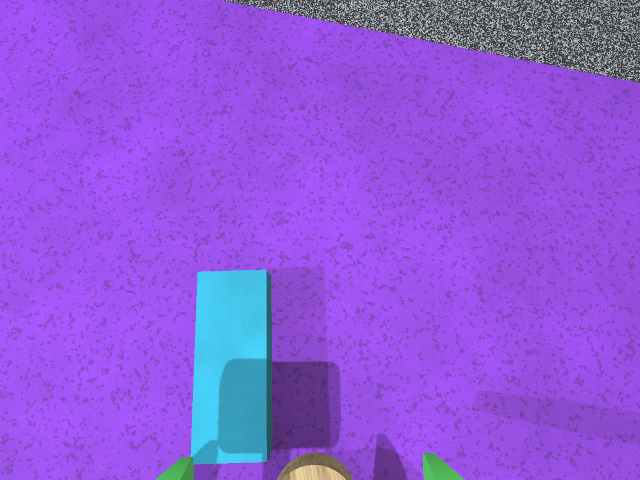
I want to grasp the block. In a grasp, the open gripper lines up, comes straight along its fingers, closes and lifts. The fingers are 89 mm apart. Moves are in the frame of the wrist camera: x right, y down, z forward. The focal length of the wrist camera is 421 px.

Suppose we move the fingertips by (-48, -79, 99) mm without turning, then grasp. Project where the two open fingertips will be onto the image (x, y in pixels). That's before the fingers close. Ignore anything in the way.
(164, 253) and (307, 250)

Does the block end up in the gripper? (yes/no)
no

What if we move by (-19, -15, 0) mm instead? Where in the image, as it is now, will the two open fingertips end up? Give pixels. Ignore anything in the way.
(144, 426) and (373, 422)

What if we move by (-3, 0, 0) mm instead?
(185, 466) and (415, 462)

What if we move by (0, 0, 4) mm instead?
(196, 460) and (420, 456)
